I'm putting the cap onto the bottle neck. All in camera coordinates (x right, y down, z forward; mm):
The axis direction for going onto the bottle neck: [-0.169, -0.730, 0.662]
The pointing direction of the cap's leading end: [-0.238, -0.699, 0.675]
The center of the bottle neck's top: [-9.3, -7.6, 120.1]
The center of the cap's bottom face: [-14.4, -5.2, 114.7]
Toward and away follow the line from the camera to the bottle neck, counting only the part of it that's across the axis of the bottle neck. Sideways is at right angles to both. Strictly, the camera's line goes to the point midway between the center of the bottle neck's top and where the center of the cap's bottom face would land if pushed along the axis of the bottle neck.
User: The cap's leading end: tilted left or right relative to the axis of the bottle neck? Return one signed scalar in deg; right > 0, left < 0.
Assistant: -4.1
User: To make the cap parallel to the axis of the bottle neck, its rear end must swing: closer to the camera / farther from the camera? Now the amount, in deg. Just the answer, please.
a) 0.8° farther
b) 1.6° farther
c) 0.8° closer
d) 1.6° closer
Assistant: b
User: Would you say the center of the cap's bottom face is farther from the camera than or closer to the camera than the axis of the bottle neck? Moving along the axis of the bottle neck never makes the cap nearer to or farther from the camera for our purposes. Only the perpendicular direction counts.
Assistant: Closer
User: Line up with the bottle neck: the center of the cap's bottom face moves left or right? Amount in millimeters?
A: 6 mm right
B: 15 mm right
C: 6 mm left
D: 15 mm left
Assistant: A
